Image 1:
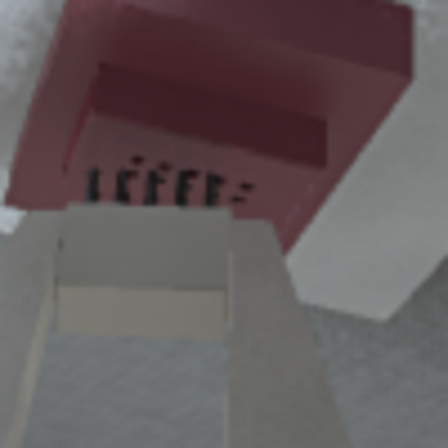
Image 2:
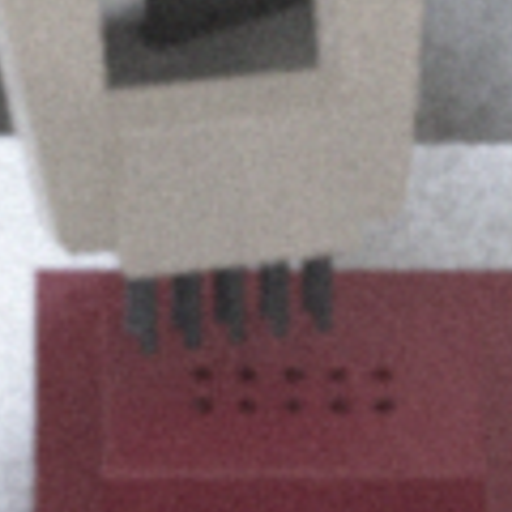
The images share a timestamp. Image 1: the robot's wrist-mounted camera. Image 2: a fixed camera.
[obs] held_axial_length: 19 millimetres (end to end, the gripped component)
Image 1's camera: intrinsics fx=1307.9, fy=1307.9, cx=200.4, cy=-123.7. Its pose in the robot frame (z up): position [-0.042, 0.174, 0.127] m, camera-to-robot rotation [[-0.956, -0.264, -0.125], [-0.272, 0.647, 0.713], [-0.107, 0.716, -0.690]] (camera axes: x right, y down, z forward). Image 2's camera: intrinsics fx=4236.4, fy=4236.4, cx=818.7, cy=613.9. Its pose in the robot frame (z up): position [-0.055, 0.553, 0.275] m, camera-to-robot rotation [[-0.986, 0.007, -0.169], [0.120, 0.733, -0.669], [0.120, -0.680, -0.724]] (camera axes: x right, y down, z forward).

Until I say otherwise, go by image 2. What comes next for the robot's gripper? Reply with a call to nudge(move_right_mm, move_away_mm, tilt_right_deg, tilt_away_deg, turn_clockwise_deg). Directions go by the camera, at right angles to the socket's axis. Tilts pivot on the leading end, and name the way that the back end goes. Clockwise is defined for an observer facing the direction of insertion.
nudge(5.0, -2.6, 1, -16, 16)
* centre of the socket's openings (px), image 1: [188, 180]
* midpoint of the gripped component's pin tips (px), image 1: [152, 184]
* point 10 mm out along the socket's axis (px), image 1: [178, 254]
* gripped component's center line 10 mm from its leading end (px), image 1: [147, 247]
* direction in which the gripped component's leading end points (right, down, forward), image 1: [0.03, -0.50, 0.87]
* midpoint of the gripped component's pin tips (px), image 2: [229, 330]
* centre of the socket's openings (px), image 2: [292, 387]
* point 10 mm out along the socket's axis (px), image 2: [296, 293]
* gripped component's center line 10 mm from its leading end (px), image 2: [230, 213]
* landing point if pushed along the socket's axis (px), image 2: [228, 362]
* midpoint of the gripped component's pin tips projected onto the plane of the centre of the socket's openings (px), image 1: [156, 160]
